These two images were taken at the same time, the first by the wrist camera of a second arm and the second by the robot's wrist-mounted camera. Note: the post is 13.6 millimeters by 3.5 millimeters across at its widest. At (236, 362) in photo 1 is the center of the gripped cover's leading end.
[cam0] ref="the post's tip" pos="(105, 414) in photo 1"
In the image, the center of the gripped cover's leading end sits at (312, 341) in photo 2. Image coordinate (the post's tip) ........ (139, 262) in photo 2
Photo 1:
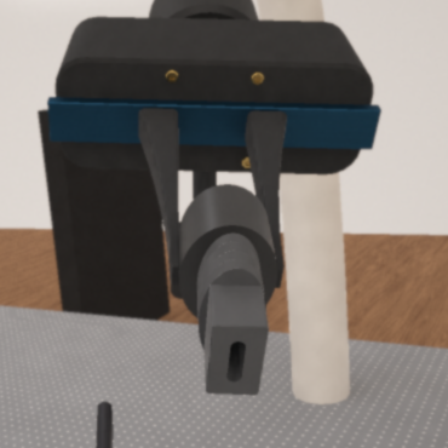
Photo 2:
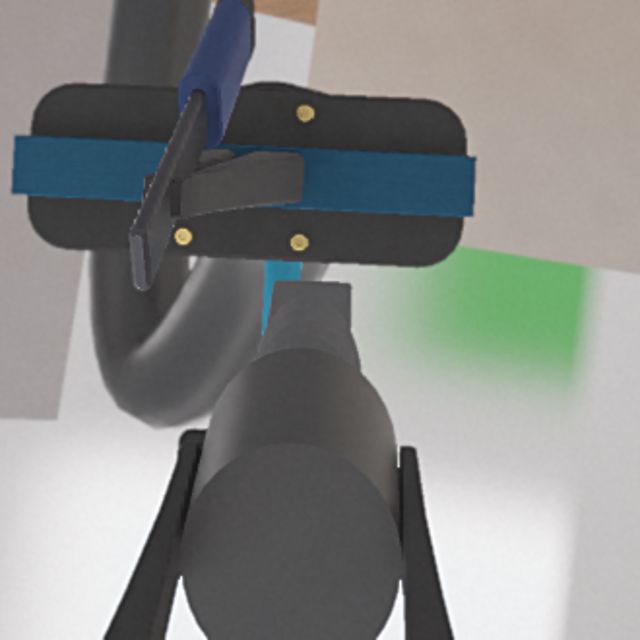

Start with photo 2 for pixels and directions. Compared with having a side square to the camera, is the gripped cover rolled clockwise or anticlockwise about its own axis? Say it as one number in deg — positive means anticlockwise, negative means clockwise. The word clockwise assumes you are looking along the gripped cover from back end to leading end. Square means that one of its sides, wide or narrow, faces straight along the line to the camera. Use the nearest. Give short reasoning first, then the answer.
Across its leading end, its midline runs from (273, 340) to (351, 342)
Square to the camera, that would run from (273, 338) to (350, 344)
So it's rolled about 4° anticlockwise
Answer: 4
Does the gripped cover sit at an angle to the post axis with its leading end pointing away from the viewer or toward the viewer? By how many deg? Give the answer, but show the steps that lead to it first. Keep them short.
If it were straight, the gripped cover would be seen about 40° from end-on
It's seen about 30° from end-on
Its back end leans 40 - 30 = 10° toward the viewer, so its leading end points away from the viewer
Answer: away, 10 degrees
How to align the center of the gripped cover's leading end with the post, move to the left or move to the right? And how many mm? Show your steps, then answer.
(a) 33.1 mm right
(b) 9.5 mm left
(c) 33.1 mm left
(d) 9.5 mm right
Leading end at (312, 341), post at (139, 262)
Gap along the axis ≈ 9.9 mm
Pushed straight on, it lands at (317, 306)
Its miss has a component of 183.5 px to the right
Scale that way ≈ 5.55 px/mm
Offset = 183.5 / 5.55 = 33.1 mm
Answer: c
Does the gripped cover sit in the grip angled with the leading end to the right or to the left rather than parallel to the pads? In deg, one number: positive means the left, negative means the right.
0
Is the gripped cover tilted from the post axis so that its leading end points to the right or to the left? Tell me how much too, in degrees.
0 degrees
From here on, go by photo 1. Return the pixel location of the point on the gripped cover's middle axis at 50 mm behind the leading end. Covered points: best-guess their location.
(224, 246)
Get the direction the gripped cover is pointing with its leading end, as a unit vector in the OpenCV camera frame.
[-0.04, 0.61, -0.79]
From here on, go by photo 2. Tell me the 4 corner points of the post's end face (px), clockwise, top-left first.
(132, 235), (141, 235), (146, 288), (137, 288)
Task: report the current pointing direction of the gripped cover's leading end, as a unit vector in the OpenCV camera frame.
[0.00, -0.31, 0.95]
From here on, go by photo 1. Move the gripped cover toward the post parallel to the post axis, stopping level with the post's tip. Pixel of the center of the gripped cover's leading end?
(240, 396)
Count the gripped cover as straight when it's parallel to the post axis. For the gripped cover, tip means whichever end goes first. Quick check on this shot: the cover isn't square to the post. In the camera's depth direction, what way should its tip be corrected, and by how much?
Away from the camera, 10°
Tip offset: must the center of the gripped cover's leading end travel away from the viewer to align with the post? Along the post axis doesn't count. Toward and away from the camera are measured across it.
yes
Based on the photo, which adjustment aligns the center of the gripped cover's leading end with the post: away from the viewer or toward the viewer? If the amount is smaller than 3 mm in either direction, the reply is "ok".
away
